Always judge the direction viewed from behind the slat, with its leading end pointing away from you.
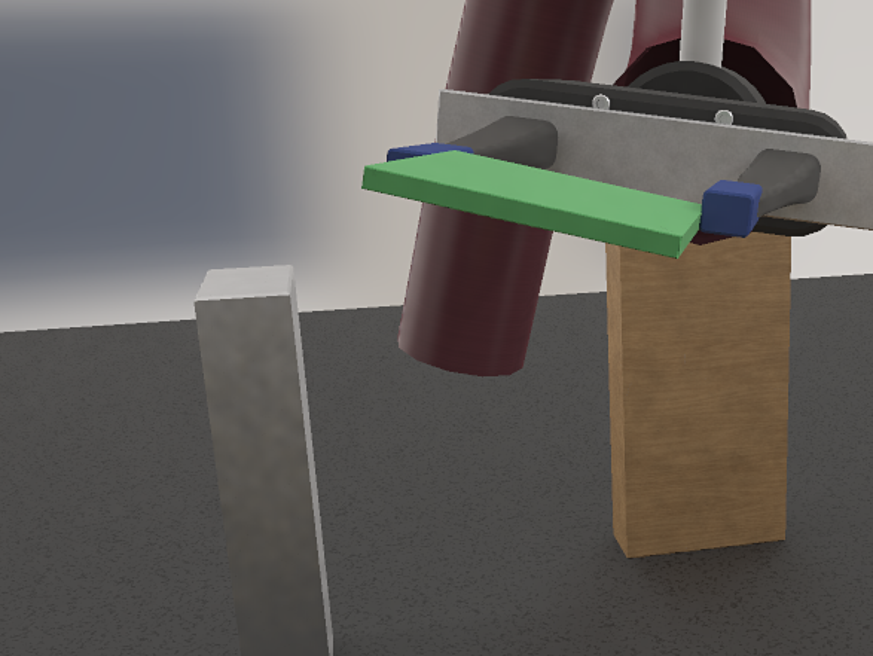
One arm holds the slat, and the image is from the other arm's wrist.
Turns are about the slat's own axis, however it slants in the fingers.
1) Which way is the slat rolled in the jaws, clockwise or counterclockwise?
counterclockwise

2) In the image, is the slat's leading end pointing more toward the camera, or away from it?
toward
